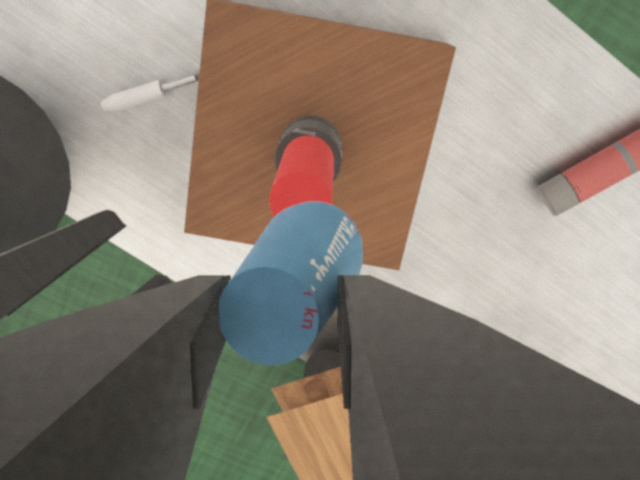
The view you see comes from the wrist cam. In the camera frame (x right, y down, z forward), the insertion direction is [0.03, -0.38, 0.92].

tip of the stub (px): [300, 201]
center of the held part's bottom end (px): [315, 247]
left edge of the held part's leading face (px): [270, 239]
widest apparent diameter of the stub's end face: 63 px
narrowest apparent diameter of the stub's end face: 59 px
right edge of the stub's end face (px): [332, 206]
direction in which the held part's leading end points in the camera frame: [0.15, -0.22, 0.96]
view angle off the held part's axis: 16 degrees
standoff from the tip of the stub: 32 mm
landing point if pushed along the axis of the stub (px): [319, 211]
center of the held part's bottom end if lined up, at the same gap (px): [294, 236]
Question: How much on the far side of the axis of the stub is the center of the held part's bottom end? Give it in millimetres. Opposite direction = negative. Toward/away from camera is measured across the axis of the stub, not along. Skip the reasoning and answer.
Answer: +3
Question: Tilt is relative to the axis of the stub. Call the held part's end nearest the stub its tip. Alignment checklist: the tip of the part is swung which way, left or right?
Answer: right
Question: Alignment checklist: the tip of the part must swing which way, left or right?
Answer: left
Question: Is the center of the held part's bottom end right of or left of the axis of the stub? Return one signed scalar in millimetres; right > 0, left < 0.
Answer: +7
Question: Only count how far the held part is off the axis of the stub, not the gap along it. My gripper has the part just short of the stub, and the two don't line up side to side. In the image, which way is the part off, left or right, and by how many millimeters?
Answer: Right, 7 mm
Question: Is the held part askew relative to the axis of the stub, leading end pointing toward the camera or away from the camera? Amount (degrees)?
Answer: away, 9 degrees
